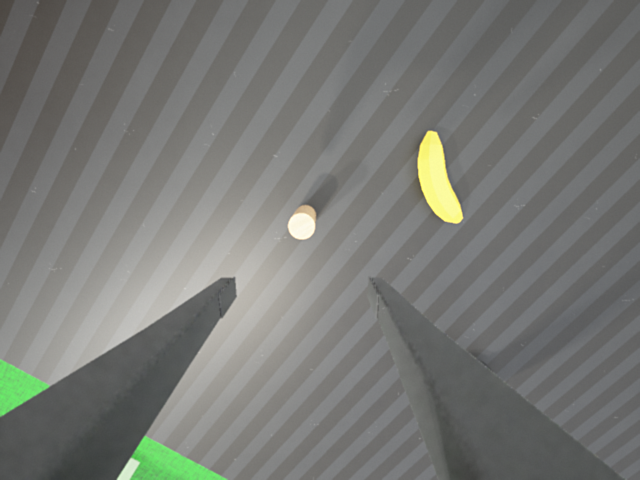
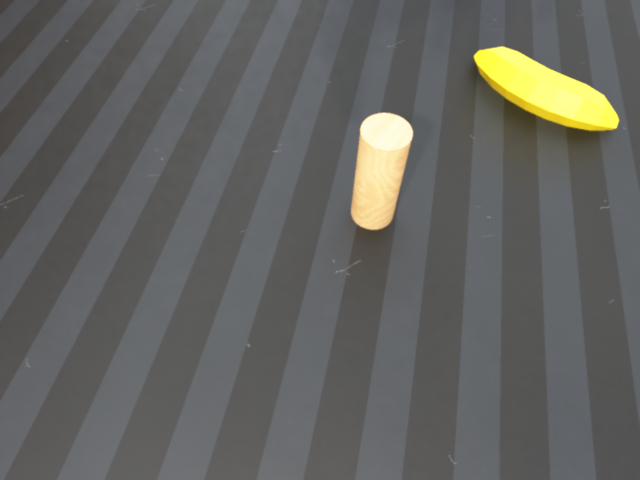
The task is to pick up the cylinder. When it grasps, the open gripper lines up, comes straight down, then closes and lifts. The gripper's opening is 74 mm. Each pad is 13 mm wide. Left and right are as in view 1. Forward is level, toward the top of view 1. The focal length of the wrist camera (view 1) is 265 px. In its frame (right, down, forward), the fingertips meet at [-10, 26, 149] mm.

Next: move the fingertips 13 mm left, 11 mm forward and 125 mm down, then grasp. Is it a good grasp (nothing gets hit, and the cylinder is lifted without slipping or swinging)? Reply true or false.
true

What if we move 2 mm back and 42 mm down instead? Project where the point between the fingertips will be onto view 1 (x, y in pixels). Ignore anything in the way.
[305, 264]

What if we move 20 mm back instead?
[302, 318]
